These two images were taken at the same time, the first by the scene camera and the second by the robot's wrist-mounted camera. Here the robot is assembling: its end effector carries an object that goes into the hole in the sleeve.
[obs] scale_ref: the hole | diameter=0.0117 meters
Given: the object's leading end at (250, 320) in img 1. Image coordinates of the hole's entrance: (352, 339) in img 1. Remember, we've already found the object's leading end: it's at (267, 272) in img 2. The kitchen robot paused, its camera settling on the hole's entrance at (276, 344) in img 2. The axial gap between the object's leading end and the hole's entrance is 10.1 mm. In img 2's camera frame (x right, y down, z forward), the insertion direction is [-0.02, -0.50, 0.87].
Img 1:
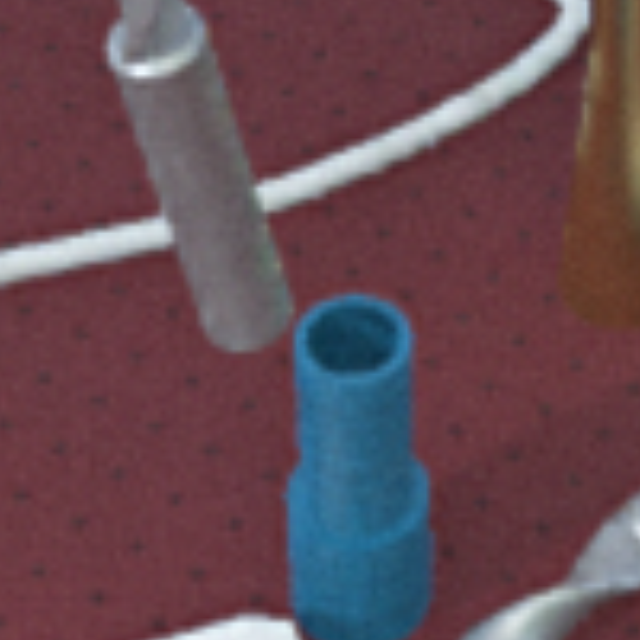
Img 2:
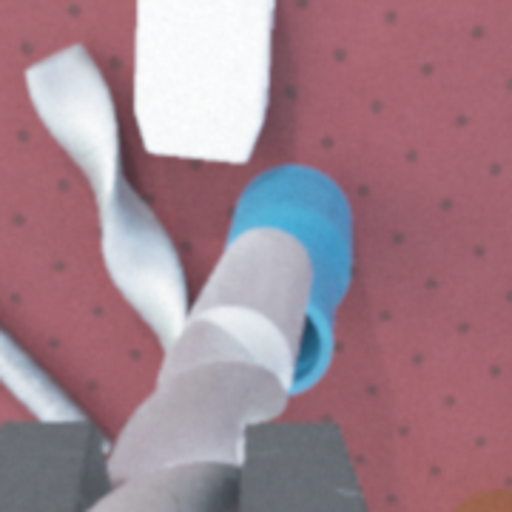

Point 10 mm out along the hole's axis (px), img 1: (350, 284)
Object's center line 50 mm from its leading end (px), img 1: (158, 45)
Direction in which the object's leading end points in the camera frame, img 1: [0.08, 0.71, 0.70]
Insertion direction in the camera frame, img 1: [-0.07, 0.76, 0.64]
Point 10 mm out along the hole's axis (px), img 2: (271, 374)
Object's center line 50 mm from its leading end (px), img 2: (232, 365)
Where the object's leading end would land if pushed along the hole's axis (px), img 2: (272, 245)
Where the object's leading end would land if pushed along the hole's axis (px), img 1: (253, 376)
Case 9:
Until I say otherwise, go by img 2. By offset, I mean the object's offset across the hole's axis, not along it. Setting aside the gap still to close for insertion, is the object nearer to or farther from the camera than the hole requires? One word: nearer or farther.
nearer
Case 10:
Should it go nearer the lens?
No
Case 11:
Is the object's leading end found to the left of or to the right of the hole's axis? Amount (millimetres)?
Left, 2.5 mm
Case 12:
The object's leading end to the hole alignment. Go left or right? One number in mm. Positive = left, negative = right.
-2.5
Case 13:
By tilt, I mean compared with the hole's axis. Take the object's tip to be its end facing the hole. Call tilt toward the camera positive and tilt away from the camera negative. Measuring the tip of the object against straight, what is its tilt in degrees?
-10°
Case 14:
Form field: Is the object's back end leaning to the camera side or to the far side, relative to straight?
The back end leans 10° to the camera side.
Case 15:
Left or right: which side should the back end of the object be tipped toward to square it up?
Right
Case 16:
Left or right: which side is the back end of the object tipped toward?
Left
